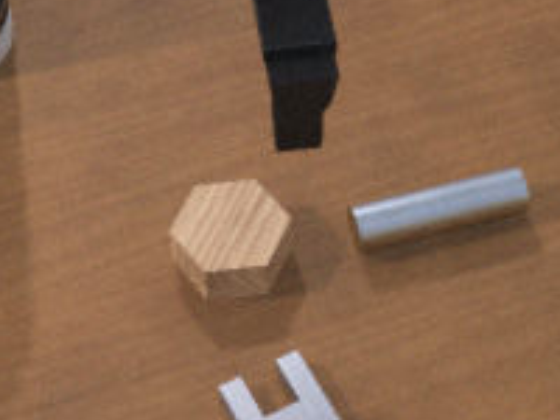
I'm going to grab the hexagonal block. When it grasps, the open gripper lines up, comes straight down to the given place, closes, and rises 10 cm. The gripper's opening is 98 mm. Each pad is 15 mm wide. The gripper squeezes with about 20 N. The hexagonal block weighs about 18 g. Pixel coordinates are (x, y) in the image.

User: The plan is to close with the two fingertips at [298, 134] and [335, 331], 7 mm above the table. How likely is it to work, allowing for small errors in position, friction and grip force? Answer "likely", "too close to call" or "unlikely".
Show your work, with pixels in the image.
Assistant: Way in: clear.
Between the pads: nothing. They close 3 mm to the side of it.
Answer: unlikely
